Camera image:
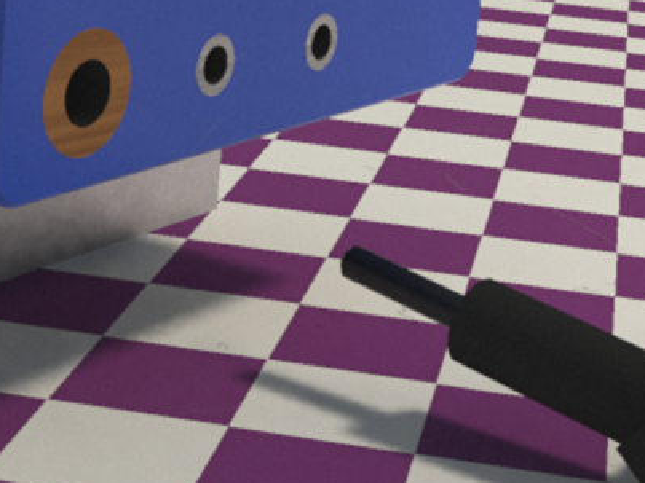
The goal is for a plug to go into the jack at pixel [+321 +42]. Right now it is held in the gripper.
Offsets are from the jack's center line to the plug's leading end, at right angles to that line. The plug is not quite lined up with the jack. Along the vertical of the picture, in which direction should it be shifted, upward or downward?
Upward
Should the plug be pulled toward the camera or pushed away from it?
pulled
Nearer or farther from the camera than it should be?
farther
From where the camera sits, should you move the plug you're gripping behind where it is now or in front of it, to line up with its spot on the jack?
In front
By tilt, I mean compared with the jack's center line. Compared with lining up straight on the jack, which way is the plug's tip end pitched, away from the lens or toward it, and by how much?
Away from the lens, 3.2°
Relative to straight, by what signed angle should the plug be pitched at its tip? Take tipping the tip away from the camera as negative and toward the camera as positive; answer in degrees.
+3.2°
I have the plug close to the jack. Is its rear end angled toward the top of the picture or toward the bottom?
Bottom
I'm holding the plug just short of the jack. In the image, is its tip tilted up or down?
Up
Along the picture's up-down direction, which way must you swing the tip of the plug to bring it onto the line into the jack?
Downward
